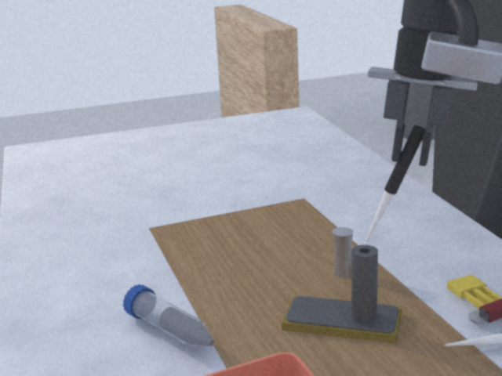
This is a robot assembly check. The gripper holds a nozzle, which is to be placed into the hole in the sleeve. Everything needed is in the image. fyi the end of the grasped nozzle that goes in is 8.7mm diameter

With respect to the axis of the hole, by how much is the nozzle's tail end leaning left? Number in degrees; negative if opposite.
-23

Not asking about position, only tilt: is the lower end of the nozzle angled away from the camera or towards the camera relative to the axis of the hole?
towards

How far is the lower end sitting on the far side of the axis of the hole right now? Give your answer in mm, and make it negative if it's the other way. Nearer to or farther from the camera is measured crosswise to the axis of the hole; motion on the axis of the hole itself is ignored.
2.5
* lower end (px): (365, 243)
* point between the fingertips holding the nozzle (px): (409, 160)
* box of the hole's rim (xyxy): [358, 248, 370, 253]
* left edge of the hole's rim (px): (358, 250)
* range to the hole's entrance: 65.2 cm
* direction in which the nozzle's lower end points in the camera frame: [-0.36, 0.88, 0.31]
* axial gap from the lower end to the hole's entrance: 5.8 mm
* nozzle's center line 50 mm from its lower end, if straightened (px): (365, 191)
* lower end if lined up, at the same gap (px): (364, 244)
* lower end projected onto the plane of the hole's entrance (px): (365, 249)
